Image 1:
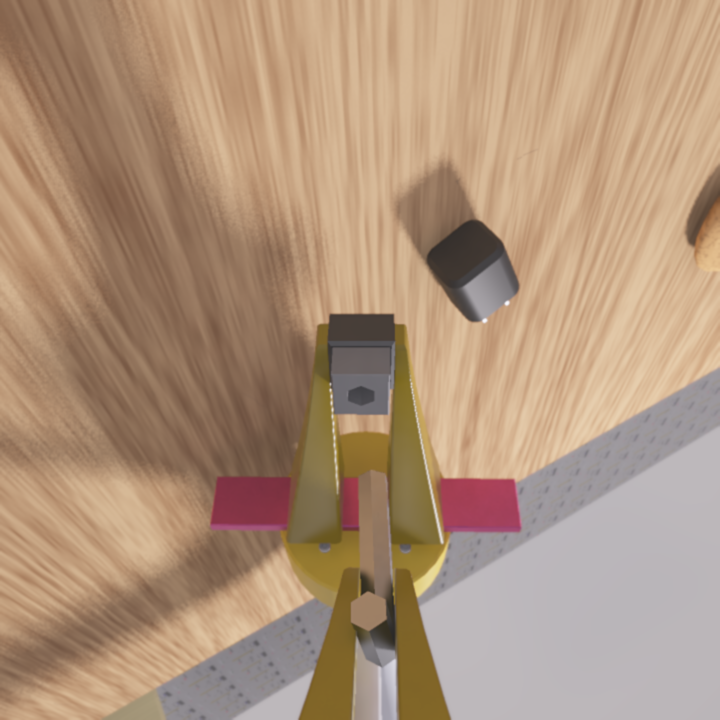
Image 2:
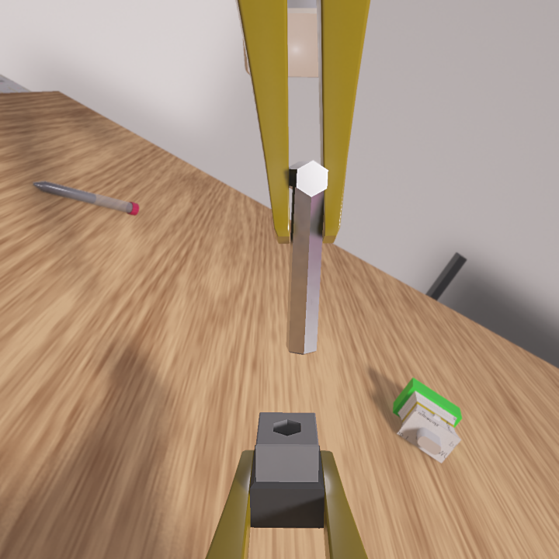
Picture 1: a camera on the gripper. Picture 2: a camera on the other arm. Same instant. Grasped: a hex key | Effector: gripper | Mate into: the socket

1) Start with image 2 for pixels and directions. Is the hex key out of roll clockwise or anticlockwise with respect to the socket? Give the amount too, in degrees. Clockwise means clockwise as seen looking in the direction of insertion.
9° anticlockwise

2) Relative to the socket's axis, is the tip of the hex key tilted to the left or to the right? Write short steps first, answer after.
Tip at (301, 350)
30 mm back along its center line: (306, 229)
If it were straight, that would be at (302, 229)
The difference has a component of 4.4 px to the right
At about 4.25 px/mm, that's 4.4 / 4.25 = 1.0 mm
Its rear end leans asin(1.0 / 30) = 2° that way, so its tip points to the left
Answer: left

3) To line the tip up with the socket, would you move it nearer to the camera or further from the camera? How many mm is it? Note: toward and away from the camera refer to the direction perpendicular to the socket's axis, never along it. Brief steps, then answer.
Image 2: tip at (301, 350), socket at (287, 427)
Image 1: tip at (372, 477), socket at (361, 396)
Let g be the gap along the axis, d the offset away from image 2's camera, and s the offset to the right in image 2
s ≈ 3.4 mm
In image 2 it looks 18.5 mm out along the axis: 0.87 g + 0.5 d - 0.01 s = 18.5
In image 1 it looks 20.9 mm out along the axis: 0.76 g - 0.66 d - 0.01 s = 20.9
Solving: g = 23.8 mm, d = -4.3 mm
Answer: 4.3 mm further
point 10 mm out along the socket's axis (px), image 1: (360, 424)
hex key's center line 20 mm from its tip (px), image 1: (375, 547)
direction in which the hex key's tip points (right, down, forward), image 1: [-0.02, -0.70, 0.72]
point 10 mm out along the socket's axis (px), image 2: (287, 393)
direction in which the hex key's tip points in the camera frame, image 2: [-0.03, 0.98, 0.21]
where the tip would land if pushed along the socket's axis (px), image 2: (300, 436)
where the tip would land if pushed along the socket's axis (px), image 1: (373, 406)

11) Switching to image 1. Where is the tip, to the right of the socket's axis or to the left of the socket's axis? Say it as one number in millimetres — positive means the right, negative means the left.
+3.4

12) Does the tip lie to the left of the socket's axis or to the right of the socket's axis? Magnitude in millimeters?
3.4 mm right

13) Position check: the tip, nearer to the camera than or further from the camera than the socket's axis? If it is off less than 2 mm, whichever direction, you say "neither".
further
